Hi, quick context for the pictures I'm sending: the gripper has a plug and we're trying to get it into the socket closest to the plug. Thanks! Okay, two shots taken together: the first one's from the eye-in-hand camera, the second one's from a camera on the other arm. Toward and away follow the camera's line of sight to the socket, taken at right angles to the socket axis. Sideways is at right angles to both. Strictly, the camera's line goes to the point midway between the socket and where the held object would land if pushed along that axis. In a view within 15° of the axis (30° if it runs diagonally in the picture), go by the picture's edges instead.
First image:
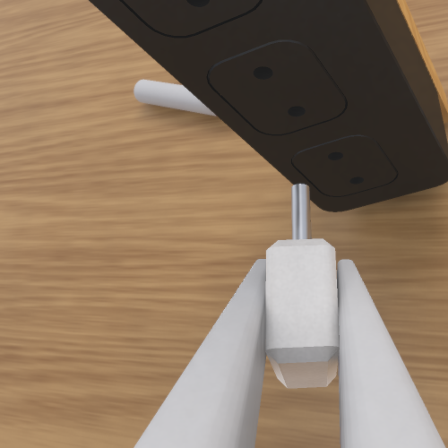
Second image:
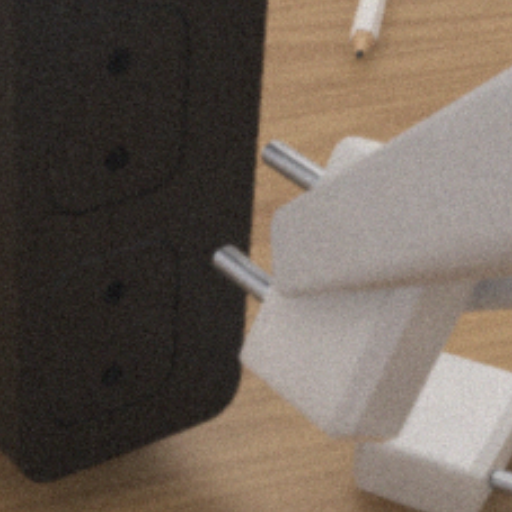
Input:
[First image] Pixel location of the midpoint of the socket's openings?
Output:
(280, 93)

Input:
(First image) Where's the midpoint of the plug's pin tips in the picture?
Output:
(301, 203)

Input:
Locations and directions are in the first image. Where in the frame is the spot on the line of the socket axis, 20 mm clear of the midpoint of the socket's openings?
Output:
(284, 155)

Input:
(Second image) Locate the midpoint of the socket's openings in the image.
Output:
(118, 111)

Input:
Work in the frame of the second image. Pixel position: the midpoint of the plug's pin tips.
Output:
(246, 204)

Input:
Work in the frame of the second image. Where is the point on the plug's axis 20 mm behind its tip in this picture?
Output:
(326, 261)

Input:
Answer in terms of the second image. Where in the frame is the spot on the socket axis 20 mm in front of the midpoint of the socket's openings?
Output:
(187, 155)

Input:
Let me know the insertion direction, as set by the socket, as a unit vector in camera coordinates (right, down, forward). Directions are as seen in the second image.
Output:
[-0.47, -0.41, 0.78]

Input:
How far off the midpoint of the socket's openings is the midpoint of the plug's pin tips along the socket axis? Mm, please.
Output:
32.8 mm

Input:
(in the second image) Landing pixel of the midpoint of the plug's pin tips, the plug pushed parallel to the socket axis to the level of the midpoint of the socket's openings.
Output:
(128, 127)

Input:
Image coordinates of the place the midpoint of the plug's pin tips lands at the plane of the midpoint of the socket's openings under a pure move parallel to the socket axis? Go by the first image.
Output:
(294, 98)

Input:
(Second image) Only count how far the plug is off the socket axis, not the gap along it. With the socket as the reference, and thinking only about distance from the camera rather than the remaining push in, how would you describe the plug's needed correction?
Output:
Closer to the camera

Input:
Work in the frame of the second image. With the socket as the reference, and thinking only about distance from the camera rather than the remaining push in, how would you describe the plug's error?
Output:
Further from the camera than the target

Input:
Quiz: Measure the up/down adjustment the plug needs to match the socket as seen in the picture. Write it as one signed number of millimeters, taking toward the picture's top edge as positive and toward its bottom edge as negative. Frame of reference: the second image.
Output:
+1.4 mm

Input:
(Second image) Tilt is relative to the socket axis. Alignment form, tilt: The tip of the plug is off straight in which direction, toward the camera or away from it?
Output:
The tip is off straight by 1.9° away from the camera.

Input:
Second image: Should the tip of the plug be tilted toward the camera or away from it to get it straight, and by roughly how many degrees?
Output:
Toward the camera, 1.9°

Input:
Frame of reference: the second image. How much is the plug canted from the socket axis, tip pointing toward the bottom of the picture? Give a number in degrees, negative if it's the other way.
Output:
-1.8

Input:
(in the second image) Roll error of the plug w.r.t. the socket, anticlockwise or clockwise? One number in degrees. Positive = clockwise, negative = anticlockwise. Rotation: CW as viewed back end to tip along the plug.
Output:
24.6

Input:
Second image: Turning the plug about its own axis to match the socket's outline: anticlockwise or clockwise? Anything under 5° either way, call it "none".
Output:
Anticlockwise
